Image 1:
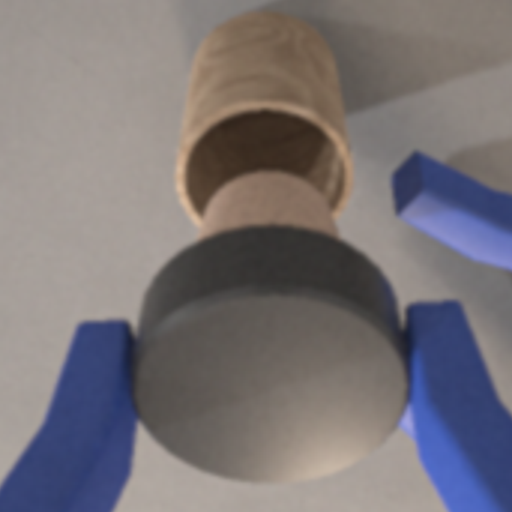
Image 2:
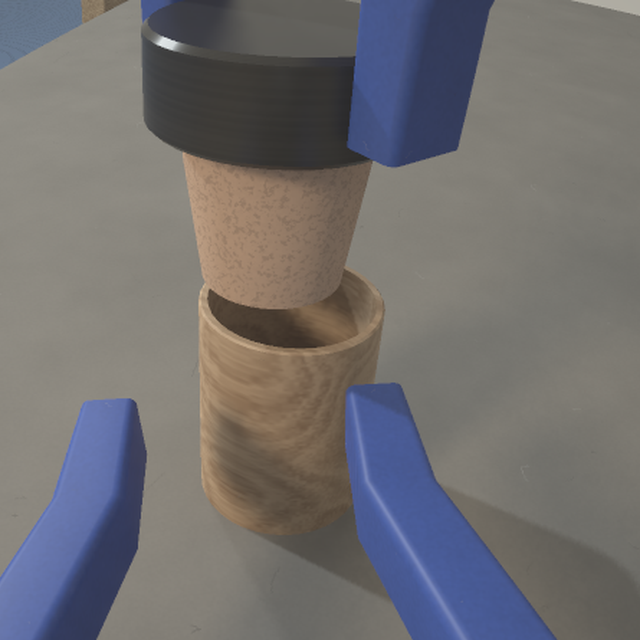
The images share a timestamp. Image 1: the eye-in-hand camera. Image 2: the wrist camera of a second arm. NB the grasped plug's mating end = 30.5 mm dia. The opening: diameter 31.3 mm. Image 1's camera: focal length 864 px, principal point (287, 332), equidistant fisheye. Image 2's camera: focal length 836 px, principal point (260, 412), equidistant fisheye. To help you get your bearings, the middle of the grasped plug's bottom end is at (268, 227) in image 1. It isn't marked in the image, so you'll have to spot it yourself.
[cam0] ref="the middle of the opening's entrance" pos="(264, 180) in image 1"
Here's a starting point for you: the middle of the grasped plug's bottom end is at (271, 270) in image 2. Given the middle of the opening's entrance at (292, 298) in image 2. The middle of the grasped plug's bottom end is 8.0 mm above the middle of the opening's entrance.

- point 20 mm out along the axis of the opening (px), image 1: (265, 241)
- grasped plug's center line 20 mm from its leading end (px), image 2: (276, 166)
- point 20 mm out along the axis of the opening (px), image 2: (298, 201)
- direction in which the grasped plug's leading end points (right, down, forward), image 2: [-0.03, 0.76, 0.65]
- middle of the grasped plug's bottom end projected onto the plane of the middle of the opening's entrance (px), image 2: (270, 308)
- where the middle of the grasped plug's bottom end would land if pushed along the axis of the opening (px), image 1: (268, 203)
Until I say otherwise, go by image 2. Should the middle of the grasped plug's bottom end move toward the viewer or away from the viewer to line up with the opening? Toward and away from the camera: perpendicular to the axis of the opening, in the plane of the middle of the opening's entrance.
away
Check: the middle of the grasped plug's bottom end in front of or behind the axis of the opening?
in front
